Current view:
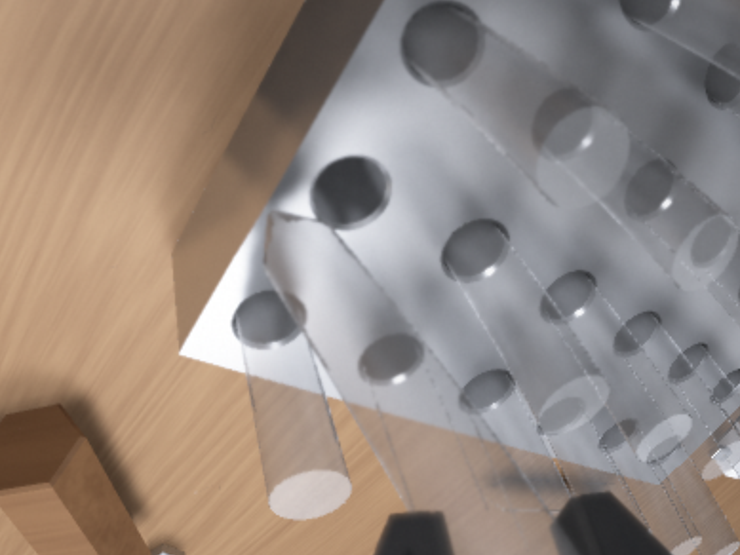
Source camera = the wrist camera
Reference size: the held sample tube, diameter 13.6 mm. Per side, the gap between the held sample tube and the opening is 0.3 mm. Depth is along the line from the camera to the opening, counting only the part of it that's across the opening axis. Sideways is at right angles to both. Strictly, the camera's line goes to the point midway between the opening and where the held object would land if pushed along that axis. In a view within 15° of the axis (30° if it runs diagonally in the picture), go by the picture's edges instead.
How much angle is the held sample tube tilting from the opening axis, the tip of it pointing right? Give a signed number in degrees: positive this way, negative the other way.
-10
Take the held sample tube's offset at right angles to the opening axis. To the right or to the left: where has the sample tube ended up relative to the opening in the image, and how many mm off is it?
To the left, 14.5 mm
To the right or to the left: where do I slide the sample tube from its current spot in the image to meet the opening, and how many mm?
To the right, 14.5 mm
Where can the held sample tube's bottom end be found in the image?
(275,218)
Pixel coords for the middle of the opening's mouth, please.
(351,193)
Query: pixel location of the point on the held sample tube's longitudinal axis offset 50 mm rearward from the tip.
(415,417)
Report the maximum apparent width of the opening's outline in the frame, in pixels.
76 px
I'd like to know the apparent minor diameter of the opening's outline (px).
64 px
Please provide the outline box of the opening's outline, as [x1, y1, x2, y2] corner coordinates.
[314, 159, 387, 226]
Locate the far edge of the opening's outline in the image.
(362,222)
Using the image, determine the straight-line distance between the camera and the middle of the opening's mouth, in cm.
12.5 cm
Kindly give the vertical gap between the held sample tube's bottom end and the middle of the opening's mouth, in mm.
3.3 mm
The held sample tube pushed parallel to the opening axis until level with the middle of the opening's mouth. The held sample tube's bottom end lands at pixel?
(272,208)
